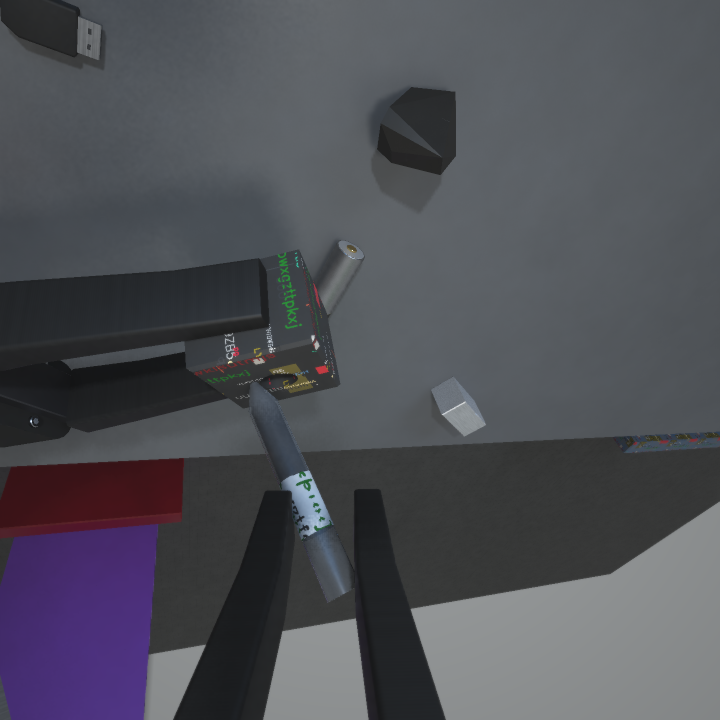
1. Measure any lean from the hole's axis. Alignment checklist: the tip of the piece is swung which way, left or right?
left
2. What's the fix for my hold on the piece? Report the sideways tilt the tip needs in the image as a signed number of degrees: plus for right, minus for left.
15°
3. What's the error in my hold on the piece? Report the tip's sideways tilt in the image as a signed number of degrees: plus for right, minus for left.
-15°
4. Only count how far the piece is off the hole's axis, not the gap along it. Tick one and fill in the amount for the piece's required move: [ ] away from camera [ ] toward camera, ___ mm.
Away from camera, 2 mm
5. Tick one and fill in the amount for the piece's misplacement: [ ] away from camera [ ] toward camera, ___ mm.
Toward camera, 2 mm
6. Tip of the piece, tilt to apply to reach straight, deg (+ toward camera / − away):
5°
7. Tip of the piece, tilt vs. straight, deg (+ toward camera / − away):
-5°
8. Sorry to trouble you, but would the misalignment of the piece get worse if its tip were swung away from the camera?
Yes
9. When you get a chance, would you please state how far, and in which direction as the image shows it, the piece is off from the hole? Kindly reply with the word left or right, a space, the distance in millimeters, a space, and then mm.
left 9 mm
